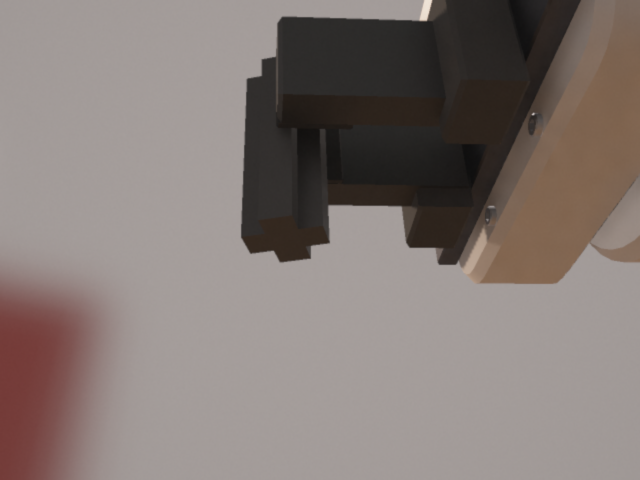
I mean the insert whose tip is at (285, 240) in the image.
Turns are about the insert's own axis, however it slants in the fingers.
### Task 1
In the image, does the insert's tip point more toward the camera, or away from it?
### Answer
Toward

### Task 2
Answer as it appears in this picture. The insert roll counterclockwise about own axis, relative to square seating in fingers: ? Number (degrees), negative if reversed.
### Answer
16.3

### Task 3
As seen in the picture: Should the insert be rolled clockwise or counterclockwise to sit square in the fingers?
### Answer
Clockwise

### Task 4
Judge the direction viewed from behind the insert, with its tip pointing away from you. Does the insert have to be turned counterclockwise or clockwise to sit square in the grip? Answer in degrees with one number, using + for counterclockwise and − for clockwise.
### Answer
16.3

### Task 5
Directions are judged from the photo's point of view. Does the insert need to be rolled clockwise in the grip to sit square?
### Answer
Yes
